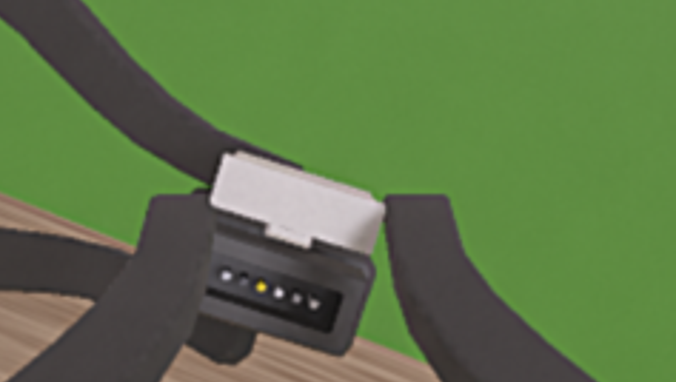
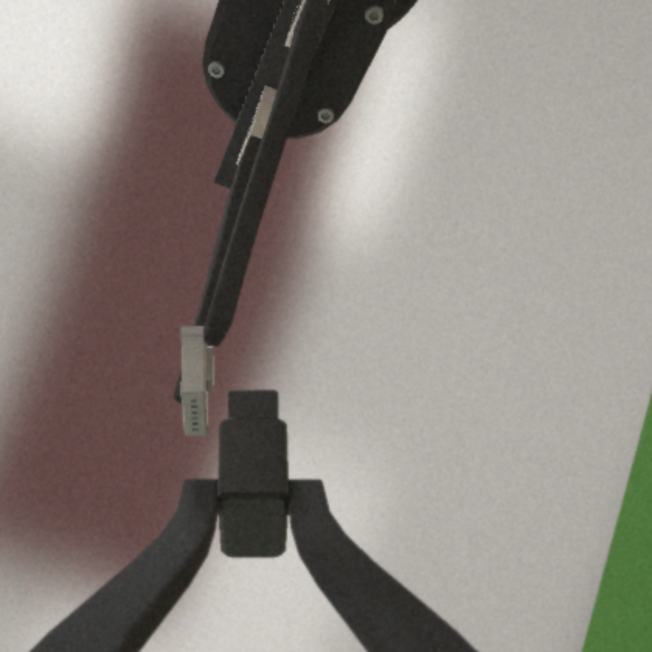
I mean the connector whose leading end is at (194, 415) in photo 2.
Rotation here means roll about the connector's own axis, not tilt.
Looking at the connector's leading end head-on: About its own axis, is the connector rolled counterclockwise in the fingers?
Yes
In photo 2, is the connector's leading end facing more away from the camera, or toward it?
Toward
